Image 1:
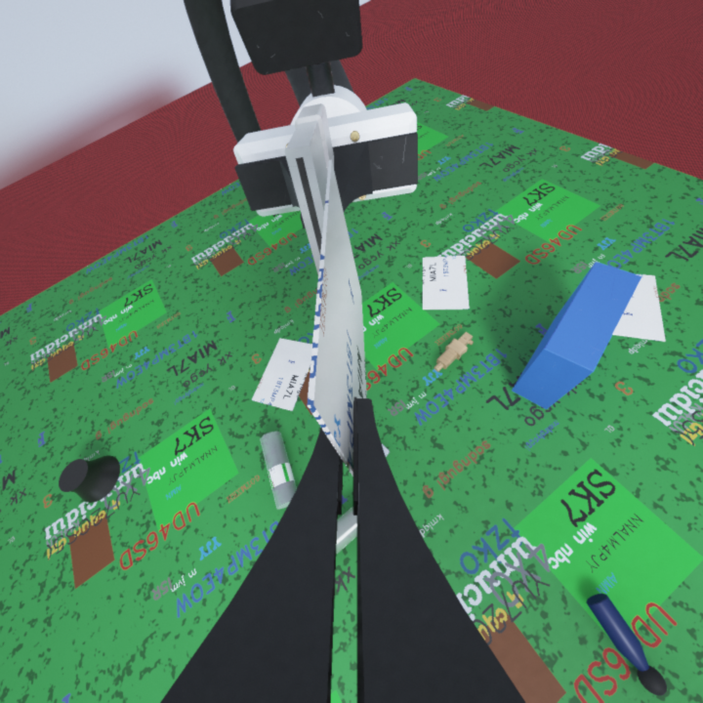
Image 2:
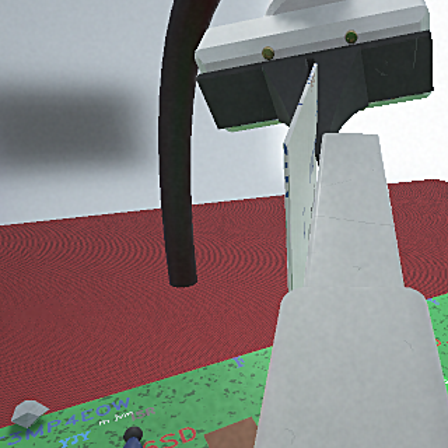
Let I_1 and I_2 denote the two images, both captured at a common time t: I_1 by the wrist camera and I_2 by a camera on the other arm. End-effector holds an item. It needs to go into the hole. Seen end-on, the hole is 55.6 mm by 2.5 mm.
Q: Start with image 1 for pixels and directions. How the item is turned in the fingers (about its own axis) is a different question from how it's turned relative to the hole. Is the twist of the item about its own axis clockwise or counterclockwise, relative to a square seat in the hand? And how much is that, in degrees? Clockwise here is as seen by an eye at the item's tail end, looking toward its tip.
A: 12.6° counterclockwise

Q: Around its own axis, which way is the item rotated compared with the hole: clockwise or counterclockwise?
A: counterclockwise

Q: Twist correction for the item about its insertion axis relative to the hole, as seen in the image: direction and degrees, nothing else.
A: clockwise 2.5°

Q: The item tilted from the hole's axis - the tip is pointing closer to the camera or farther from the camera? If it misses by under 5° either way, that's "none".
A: none

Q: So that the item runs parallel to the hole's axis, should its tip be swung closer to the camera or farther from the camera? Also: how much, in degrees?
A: 3.4° farther

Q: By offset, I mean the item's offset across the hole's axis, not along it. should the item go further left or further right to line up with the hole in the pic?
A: further left

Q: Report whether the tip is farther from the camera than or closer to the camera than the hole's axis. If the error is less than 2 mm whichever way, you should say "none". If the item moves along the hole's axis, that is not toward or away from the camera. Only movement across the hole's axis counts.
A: closer

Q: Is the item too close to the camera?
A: Yes.

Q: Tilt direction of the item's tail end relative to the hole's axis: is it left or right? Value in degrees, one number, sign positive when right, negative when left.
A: 1.2
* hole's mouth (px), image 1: (318, 238)
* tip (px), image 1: (348, 238)
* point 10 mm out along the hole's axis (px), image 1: (316, 251)
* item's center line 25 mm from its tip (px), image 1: (348, 279)
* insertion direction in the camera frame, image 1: [0.00, -0.74, 0.68]
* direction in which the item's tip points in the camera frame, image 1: [-0.01, -0.78, 0.63]
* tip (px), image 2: (290, 282)
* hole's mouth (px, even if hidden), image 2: (349, 294)
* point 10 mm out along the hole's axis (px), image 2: (349, 263)
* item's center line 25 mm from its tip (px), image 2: (300, 222)
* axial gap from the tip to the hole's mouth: 3.6 mm
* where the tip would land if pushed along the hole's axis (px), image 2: (287, 294)
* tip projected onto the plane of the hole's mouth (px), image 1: (348, 233)
